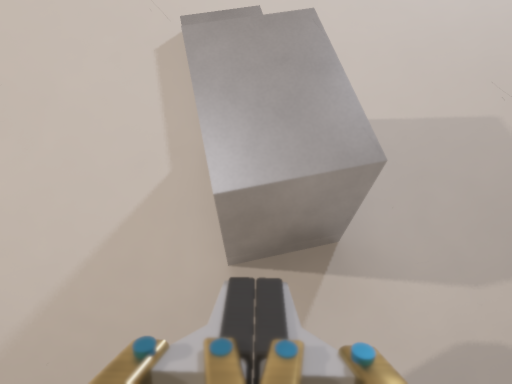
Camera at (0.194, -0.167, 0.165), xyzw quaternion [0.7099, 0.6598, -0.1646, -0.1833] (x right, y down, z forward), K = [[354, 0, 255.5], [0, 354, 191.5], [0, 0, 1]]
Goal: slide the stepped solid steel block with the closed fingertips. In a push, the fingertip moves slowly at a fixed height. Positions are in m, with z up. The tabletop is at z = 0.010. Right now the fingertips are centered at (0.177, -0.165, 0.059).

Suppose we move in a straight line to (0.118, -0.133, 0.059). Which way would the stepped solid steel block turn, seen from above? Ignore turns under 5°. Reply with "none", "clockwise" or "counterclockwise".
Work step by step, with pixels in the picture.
The push goes from (254, 315) to (328, 143).
In the picture, it goes mostly up.
The center of mass is at (260, 128). Projected to the push's height, it's at (261, 96).
The push's line passes right of the center of mass.
Pushing up, right of the center of mass, turns it counterclockwise.
Answer: counterclockwise

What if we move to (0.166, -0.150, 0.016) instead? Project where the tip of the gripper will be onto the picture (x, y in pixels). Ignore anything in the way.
(288, 303)
